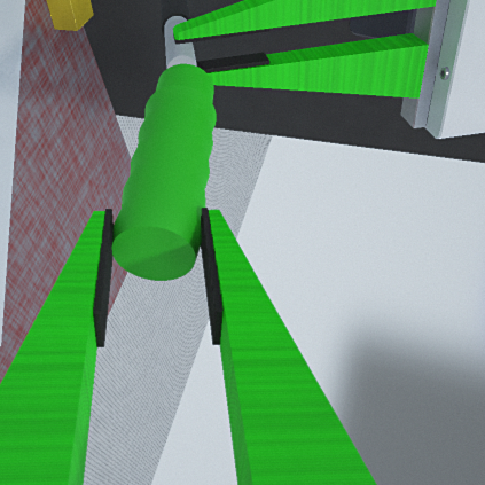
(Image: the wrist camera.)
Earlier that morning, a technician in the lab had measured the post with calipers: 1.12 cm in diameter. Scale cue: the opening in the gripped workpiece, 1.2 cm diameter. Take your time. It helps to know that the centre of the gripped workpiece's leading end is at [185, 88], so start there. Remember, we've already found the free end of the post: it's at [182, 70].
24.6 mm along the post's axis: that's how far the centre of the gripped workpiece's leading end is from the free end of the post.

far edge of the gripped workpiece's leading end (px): [189, 112]
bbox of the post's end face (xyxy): [167, 55, 197, 85]
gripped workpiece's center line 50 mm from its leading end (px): [164, 196]
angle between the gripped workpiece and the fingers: 15°
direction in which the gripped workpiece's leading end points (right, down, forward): [0.12, -0.74, 0.66]
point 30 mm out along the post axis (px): [186, 104]
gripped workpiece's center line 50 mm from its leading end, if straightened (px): [195, 166]
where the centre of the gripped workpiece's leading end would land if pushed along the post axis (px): [182, 62]
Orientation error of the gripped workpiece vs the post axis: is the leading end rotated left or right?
right
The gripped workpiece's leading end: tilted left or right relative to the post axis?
right
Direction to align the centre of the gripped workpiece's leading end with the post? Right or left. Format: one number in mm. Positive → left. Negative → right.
0.4
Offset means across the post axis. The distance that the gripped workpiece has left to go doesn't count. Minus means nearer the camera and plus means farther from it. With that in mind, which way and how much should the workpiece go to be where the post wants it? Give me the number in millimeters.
+3.0 mm
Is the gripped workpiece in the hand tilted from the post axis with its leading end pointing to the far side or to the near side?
near side
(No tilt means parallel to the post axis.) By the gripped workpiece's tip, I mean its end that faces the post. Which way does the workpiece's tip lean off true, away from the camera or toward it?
Toward
